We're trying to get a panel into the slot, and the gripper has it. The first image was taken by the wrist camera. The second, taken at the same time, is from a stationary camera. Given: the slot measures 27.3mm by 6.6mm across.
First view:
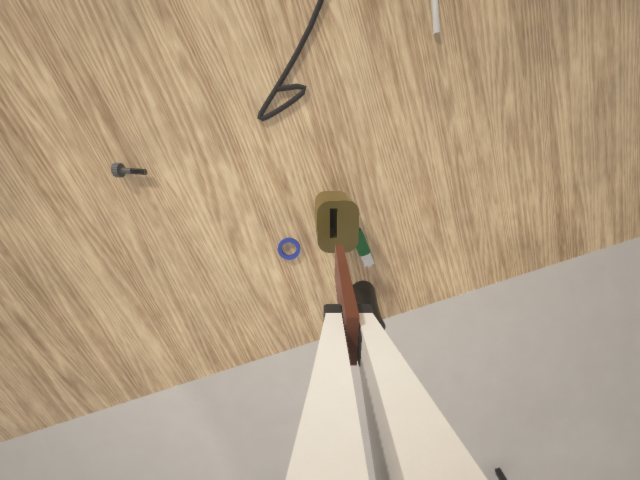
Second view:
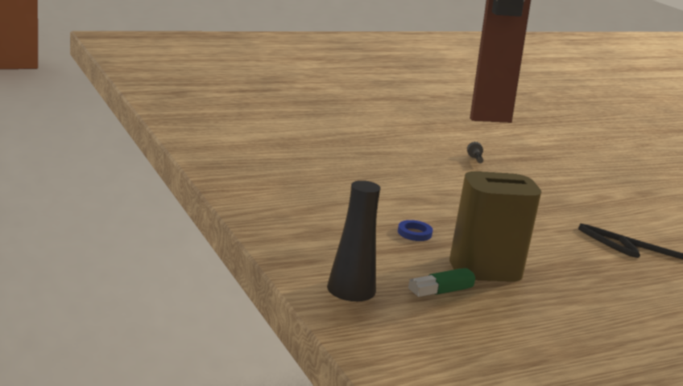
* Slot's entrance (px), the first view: [333, 223]
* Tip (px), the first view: [338, 260]
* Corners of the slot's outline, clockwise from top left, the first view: [329, 208], [337, 208], [337, 238], [329, 238]
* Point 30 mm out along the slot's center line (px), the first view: [337, 233]
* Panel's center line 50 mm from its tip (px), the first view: [344, 294]
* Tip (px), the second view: [490, 120]
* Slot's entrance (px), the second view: [506, 180]
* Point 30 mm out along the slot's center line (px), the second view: [514, 138]
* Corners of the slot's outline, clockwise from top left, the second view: [485, 177], [524, 180], [527, 184], [488, 181]
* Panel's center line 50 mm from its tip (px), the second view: [502, 44]
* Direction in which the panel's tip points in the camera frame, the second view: [-0.09, 0.93, 0.35]
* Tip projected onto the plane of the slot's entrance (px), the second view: [479, 179]
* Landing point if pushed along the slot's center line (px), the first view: [333, 243]
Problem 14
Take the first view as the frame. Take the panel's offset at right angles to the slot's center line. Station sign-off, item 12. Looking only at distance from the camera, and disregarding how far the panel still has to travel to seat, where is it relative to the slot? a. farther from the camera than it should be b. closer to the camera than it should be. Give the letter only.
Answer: a
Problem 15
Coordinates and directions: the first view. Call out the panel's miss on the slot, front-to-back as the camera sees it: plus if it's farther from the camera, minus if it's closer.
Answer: +18 mm
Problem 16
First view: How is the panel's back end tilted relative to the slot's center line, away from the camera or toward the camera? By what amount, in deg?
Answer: Away, 1°
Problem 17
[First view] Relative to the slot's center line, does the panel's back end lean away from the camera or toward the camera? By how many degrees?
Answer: Away, 1°
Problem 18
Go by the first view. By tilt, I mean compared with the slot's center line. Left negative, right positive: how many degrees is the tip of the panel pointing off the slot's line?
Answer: 3°
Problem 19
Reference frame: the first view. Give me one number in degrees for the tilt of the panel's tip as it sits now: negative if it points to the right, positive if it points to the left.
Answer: -3°
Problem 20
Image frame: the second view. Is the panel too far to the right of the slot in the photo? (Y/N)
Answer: N
